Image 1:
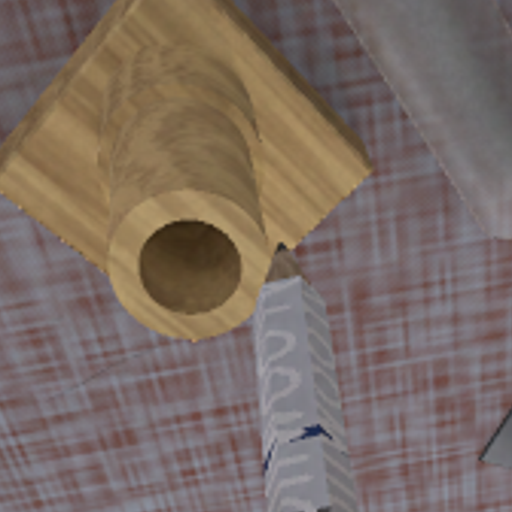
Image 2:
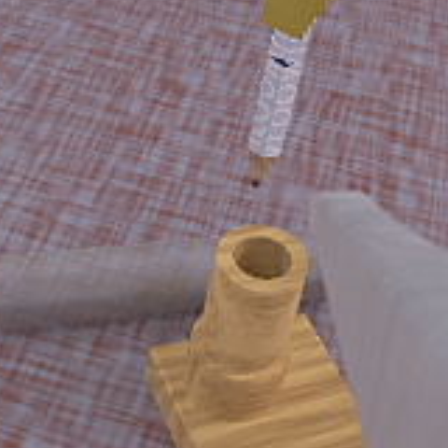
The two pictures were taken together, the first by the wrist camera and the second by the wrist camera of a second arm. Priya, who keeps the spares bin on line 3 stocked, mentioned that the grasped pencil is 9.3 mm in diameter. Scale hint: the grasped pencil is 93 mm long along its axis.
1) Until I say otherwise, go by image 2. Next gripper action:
Tilt the grasped pencil's rear end 3 deg farther from the camera, pivoting on its leading end. Shift the grasped pencil 5.8 mm right and 13.8 mm closer to the camera. Then guide it straight in.
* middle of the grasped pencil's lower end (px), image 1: (281, 245)
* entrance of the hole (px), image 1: (190, 268)
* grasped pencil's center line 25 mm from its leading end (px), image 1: (293, 356)
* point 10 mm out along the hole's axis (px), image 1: (193, 305)
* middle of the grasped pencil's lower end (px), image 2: (254, 187)
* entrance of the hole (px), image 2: (262, 257)
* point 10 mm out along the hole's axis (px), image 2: (269, 229)
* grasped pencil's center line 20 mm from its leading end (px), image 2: (268, 129)
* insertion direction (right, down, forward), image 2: [-0.03, 0.77, 0.64]
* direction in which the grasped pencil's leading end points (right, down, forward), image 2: [-0.04, 0.73, 0.68]
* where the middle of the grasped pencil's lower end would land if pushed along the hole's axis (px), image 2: (248, 216)
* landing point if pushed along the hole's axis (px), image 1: (273, 209)
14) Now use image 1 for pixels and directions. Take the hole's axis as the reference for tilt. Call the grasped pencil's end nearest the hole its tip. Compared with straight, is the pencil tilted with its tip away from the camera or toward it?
It's tilted with its tip toward the camera.
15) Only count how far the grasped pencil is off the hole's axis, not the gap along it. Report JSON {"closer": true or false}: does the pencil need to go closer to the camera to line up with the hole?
{"closer": false}
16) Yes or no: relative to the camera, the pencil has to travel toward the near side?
No
